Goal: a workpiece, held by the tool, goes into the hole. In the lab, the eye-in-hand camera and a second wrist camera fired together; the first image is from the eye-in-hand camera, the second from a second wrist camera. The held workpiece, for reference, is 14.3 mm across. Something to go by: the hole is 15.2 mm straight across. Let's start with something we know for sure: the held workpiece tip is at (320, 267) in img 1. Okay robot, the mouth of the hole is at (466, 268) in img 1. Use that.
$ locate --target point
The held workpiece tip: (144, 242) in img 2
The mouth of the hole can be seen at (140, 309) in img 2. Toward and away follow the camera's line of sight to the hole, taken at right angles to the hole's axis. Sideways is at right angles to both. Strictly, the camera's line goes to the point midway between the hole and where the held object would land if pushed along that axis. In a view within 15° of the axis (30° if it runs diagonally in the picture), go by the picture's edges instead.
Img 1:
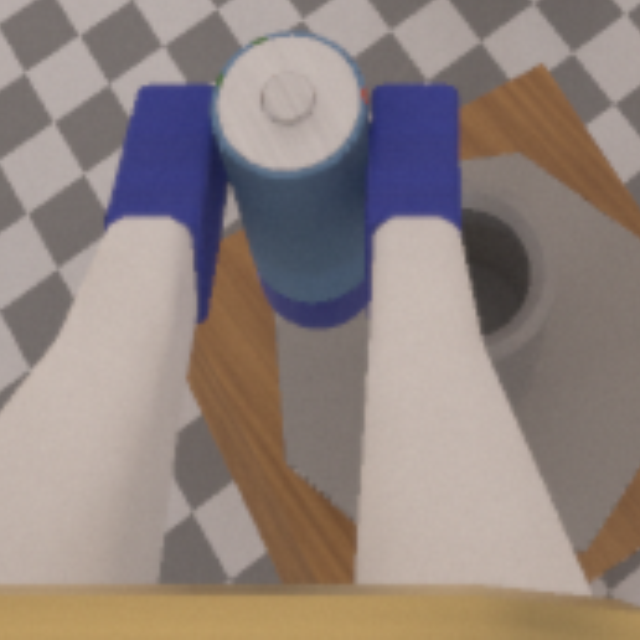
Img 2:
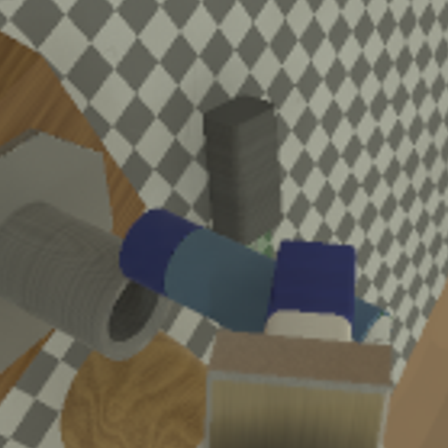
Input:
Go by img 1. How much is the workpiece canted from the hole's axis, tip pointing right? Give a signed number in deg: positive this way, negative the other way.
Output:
0
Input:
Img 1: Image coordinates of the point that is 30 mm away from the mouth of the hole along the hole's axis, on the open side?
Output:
(471, 178)
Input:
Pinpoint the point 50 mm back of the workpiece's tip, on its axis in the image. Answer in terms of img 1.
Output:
(288, 101)
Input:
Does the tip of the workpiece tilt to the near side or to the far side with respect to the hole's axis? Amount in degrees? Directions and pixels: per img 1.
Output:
0°
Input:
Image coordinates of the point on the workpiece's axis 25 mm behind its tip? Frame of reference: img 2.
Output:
(251, 293)
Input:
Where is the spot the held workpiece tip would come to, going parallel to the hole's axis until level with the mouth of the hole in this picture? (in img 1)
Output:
(321, 270)
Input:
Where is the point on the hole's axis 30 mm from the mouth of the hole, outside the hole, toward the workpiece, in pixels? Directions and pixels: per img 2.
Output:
(264, 373)
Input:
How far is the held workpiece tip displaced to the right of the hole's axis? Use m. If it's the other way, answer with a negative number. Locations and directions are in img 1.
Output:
-0.0170
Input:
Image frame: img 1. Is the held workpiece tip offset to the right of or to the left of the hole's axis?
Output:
Left
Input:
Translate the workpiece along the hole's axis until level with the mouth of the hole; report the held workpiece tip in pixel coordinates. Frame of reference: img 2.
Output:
(139, 239)
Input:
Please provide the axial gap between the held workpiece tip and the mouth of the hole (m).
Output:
0.0013 m
